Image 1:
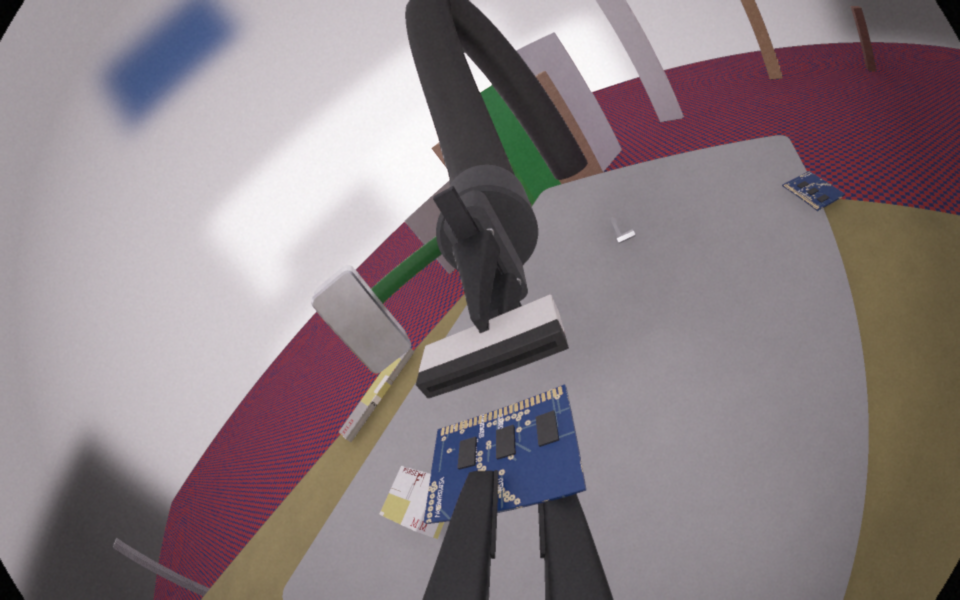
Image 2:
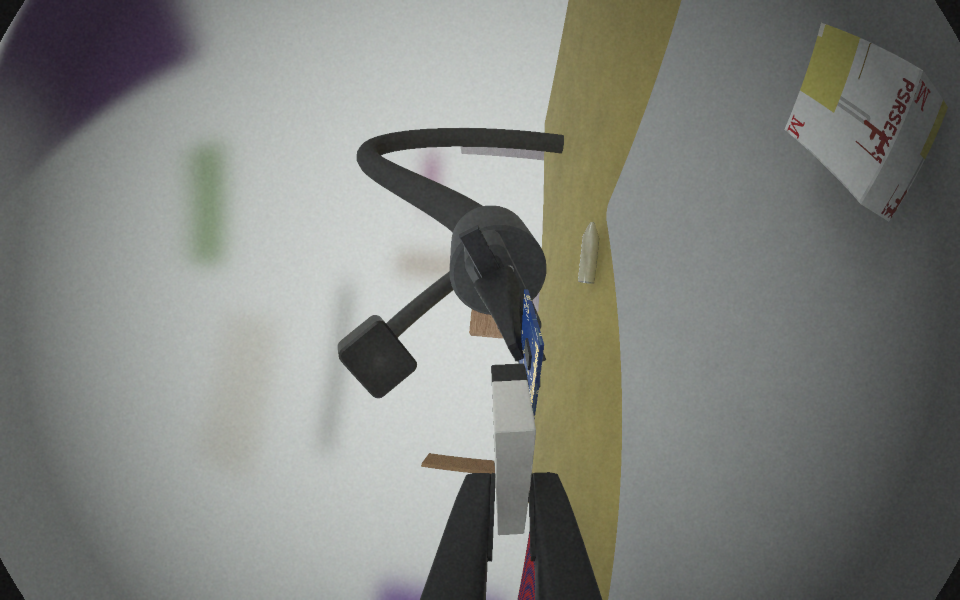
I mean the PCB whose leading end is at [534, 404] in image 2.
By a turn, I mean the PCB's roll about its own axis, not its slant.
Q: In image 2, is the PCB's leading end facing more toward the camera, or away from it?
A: toward

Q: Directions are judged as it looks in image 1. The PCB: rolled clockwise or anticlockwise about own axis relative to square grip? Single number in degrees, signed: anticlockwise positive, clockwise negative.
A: 26.3

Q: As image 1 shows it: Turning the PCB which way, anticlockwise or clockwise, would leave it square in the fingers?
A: clockwise

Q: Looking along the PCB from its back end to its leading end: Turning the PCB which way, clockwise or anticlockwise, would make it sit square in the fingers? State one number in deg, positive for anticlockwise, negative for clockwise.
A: -26.3

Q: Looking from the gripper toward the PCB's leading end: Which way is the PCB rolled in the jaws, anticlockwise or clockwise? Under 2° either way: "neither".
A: anticlockwise
